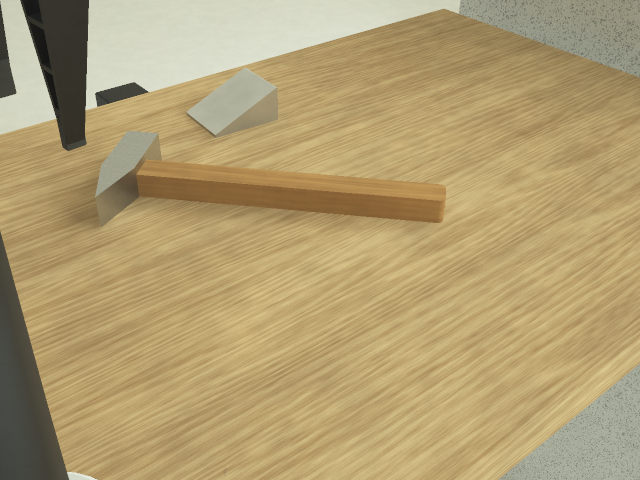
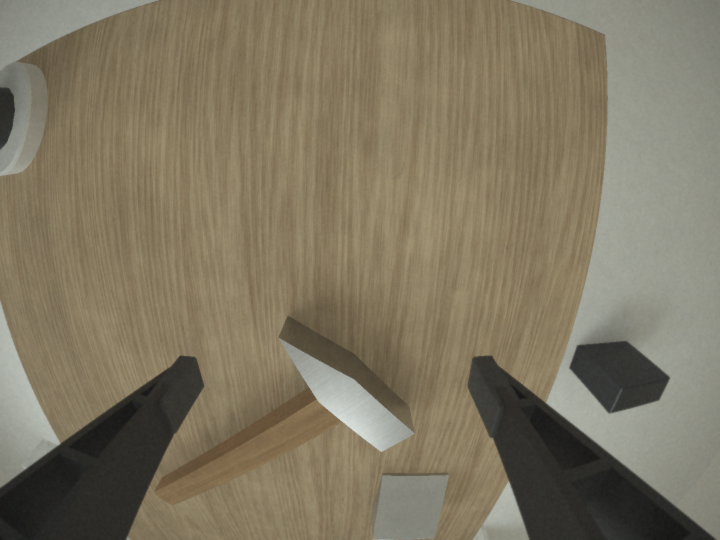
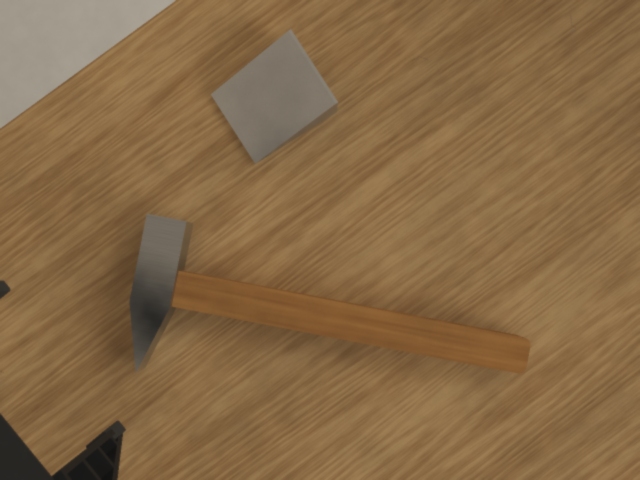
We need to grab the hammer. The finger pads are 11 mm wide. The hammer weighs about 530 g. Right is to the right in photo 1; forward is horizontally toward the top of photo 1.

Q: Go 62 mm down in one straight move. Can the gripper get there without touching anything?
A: Yes
